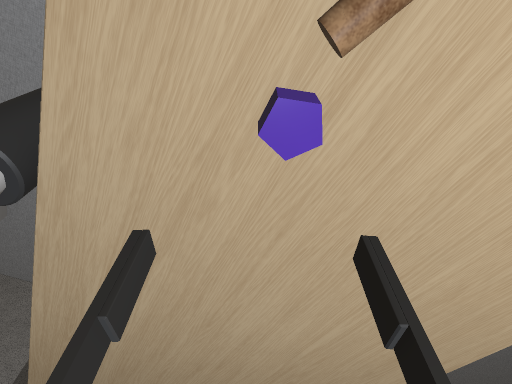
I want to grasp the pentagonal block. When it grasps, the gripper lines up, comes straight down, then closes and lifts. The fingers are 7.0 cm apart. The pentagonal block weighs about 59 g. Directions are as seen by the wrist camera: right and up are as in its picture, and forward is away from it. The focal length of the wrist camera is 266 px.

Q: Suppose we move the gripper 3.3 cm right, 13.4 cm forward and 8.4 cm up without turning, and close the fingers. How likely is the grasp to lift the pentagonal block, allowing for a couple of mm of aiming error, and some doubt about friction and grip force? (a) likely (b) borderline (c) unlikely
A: a
